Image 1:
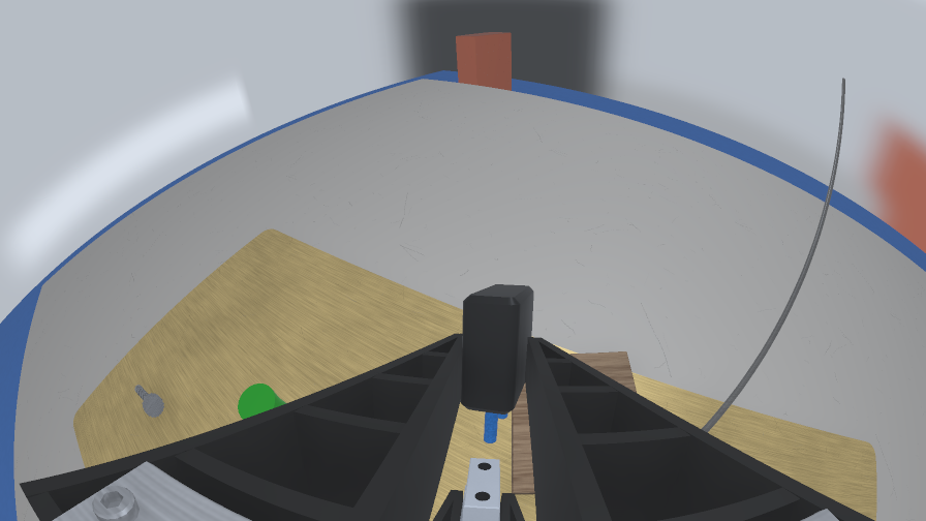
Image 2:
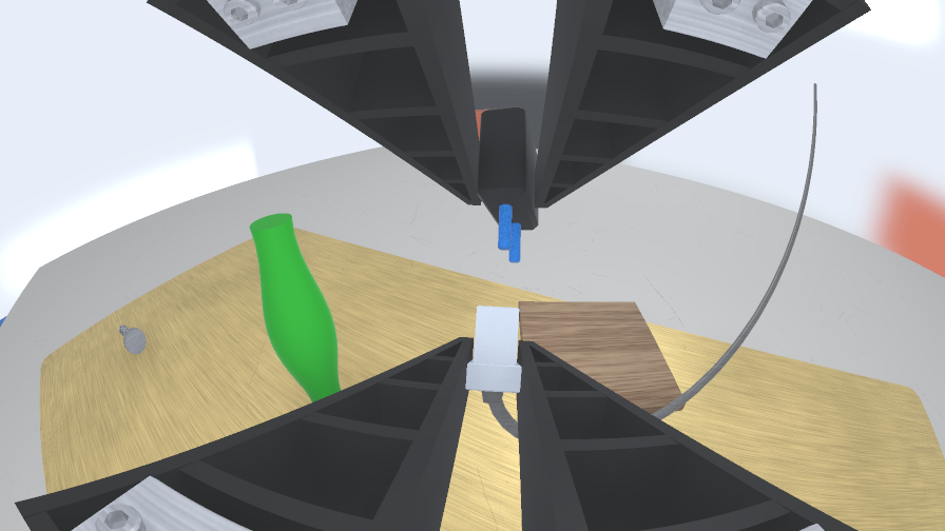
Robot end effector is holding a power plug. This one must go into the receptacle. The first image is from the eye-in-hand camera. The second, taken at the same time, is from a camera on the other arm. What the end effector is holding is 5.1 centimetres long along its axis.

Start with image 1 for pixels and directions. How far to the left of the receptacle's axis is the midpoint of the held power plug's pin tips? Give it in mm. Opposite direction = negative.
-3
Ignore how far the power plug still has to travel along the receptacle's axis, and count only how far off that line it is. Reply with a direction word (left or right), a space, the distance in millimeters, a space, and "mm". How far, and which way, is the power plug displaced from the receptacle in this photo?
right 3 mm
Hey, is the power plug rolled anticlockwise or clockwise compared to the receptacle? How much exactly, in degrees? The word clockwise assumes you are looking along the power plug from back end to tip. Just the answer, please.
Clockwise, 13°
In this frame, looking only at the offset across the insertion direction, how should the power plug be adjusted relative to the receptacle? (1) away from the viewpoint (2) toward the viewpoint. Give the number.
2
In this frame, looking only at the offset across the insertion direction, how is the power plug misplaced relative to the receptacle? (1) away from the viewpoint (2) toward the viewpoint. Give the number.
1
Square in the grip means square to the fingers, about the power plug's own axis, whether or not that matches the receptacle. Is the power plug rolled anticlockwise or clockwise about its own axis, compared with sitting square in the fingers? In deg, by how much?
Clockwise, 11°
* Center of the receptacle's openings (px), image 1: (483, 480)
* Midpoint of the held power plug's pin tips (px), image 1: (496, 428)
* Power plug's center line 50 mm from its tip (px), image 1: (503, 291)
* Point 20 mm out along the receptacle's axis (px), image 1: (487, 436)
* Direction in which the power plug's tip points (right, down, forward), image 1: [-0.02, 1.00, 0.03]
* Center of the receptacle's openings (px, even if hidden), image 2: (497, 311)
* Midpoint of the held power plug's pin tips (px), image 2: (509, 256)
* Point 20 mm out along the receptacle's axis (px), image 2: (501, 251)
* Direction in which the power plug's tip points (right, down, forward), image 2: [-0.05, 0.98, -0.21]
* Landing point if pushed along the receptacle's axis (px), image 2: (506, 313)
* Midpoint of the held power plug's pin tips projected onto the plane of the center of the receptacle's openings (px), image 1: (492, 471)
